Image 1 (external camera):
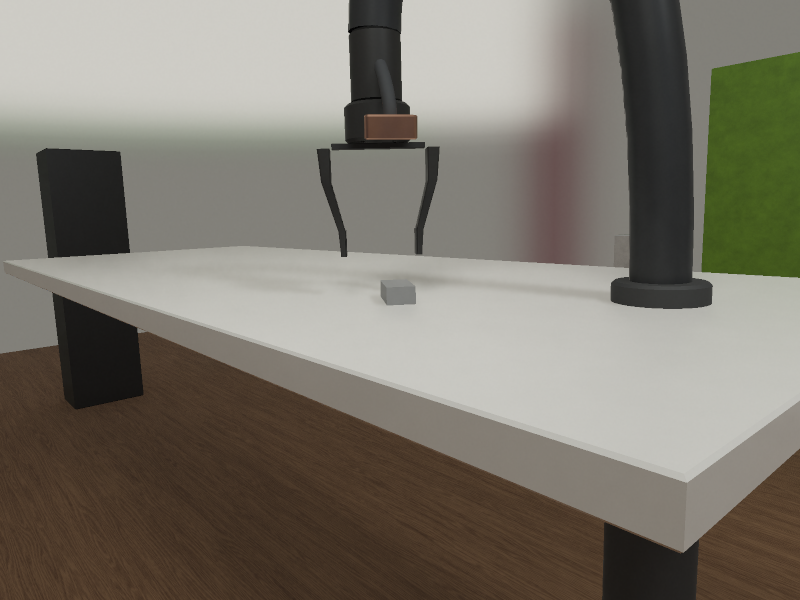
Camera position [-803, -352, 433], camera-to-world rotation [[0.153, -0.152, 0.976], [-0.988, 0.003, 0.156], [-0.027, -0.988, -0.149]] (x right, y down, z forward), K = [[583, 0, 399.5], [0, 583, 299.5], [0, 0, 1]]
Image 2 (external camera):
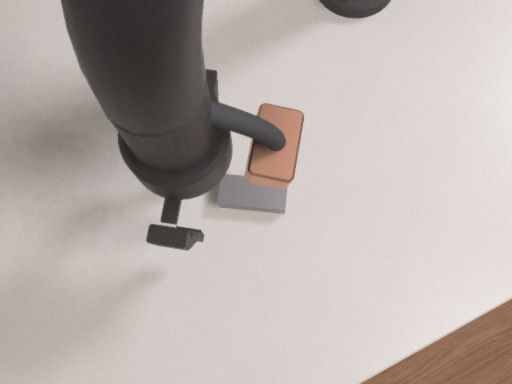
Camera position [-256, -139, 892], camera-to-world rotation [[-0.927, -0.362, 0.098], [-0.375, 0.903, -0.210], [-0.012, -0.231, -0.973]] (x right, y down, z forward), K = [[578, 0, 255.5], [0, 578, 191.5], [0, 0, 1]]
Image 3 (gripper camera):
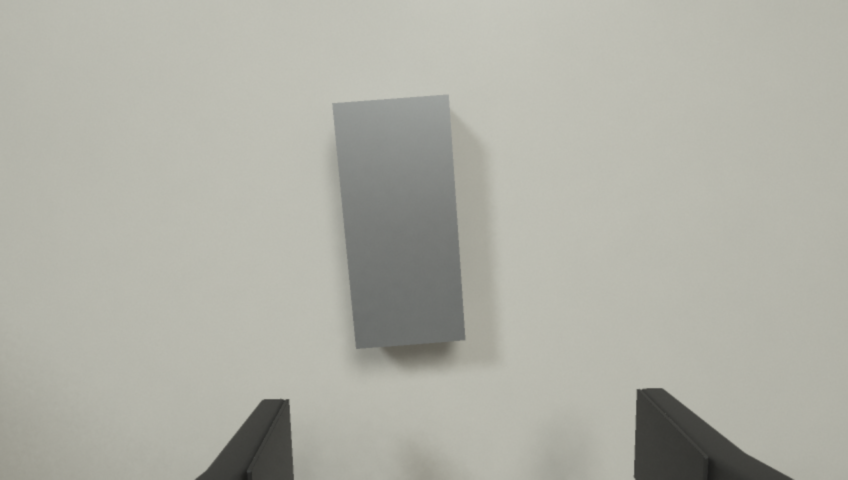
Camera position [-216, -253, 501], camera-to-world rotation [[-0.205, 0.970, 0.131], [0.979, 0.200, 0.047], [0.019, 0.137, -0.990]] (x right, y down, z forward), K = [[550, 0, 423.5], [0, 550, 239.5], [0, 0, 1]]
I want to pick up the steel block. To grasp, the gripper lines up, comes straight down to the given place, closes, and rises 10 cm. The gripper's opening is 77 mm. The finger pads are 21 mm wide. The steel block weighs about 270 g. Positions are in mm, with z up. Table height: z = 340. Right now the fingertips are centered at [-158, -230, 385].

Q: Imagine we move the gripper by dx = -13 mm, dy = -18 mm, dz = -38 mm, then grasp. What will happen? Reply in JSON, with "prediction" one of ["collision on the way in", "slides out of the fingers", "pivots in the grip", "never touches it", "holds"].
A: {"prediction": "holds"}

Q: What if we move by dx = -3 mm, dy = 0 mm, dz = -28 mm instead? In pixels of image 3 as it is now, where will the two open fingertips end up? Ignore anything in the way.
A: [316, 381] and [596, 373]

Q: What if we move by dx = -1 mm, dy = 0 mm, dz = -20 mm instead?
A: [309, 402] and [604, 394]

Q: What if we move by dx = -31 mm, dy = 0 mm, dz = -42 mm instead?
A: [342, 273] and [604, 266]

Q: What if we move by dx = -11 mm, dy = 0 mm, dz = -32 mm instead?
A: [323, 349] and [599, 341]

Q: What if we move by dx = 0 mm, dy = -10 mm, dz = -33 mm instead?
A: [284, 378] and [556, 371]
